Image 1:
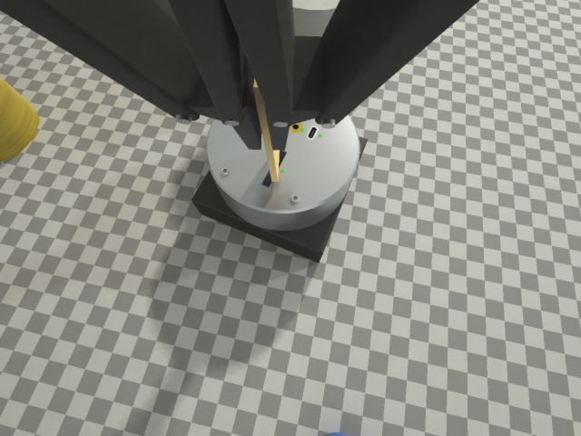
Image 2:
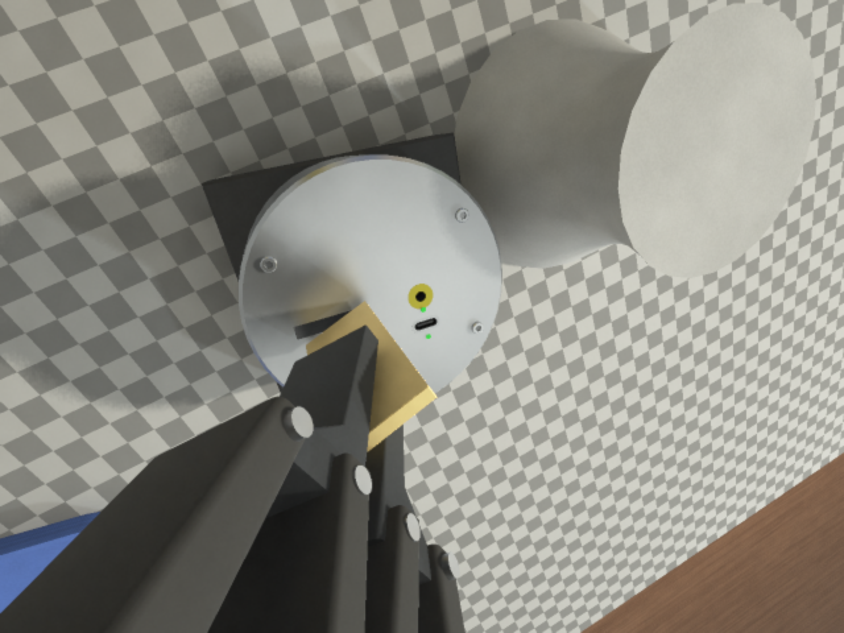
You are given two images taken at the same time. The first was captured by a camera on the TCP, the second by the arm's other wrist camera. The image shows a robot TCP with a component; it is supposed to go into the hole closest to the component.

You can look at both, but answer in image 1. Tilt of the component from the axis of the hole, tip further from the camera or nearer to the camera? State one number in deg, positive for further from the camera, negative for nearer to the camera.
-1
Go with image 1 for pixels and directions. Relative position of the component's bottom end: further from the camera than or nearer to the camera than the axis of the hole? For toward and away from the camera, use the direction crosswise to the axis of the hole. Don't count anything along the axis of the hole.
further
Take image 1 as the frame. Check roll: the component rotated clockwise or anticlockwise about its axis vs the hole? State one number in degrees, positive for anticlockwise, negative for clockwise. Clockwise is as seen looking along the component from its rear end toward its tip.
22
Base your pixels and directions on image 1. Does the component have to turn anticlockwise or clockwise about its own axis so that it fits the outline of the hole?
clockwise
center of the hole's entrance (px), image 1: [274, 167]
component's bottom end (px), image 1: [275, 163]
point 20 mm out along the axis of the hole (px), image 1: [272, 147]
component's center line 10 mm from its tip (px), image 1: [274, 153]
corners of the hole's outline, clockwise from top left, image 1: [279, 149], [287, 152], [268, 187], [261, 184]
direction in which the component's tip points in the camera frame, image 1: [0.04, 0.39, 0.92]
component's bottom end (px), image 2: [338, 326]
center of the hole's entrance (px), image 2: [333, 322]
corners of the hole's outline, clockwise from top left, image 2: [293, 327], [367, 305], [370, 317], [297, 339]
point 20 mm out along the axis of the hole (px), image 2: [342, 345]
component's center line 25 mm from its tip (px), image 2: [350, 353]
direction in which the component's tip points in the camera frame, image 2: [-0.31, -0.29, 0.91]
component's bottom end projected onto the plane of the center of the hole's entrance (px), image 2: [337, 322]
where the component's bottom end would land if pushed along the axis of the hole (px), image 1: [276, 166]
